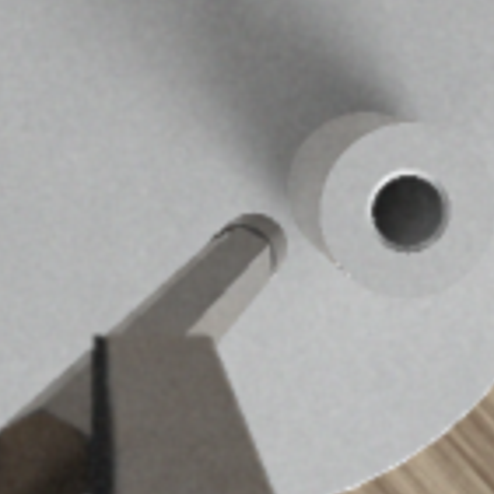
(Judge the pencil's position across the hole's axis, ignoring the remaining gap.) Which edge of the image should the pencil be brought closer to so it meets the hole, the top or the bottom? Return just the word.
top

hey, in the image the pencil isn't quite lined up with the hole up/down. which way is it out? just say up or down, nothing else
down

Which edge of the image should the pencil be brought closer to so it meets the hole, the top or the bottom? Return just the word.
top

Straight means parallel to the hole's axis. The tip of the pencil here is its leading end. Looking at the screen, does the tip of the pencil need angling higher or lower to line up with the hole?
Lower

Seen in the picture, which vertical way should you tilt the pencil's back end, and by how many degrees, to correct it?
Up, 3°

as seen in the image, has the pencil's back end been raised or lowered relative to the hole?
it's been lowered.

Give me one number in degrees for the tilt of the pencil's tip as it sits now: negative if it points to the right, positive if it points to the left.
-12°

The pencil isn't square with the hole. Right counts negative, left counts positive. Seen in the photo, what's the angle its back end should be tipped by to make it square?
-12°

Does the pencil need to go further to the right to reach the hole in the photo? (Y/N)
Y

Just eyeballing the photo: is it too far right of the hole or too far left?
It's too far left.

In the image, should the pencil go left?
No
